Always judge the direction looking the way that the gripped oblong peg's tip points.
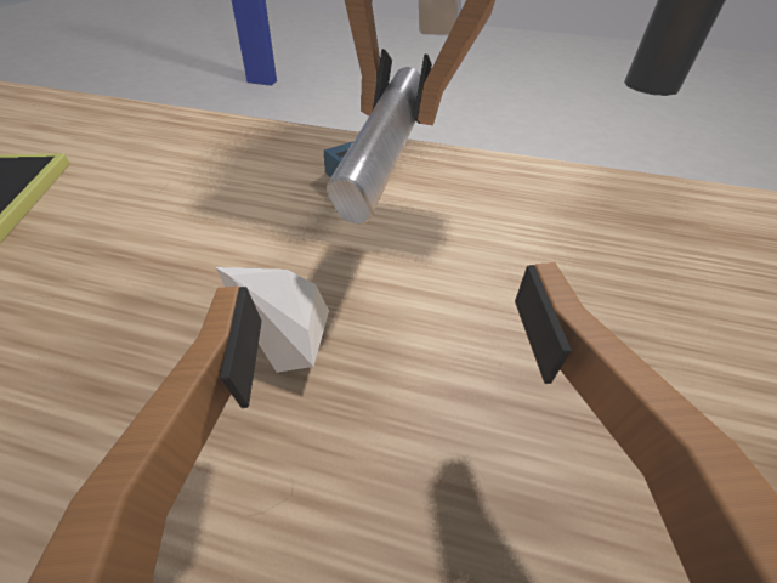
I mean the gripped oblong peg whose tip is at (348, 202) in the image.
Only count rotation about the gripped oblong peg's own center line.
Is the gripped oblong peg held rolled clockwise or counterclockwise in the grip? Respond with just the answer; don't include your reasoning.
clockwise

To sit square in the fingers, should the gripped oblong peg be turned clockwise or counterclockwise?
counterclockwise
